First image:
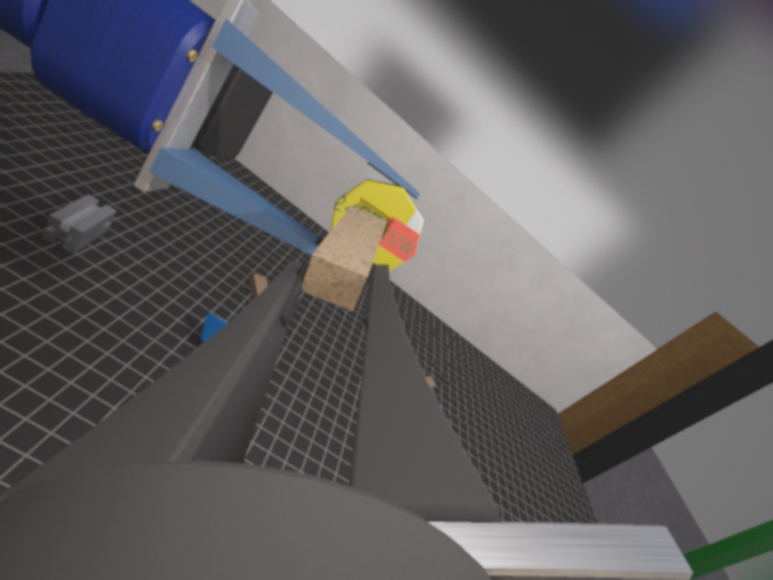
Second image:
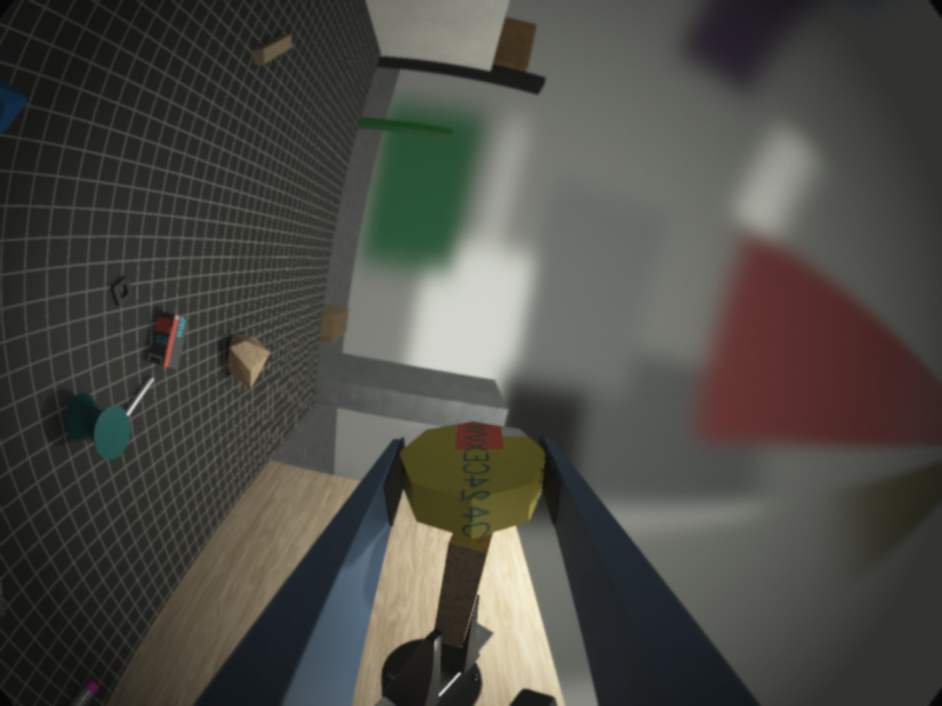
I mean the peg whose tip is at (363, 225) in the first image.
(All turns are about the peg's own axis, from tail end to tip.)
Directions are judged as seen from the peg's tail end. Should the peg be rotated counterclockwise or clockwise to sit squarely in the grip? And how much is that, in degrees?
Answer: 21° counterclockwise
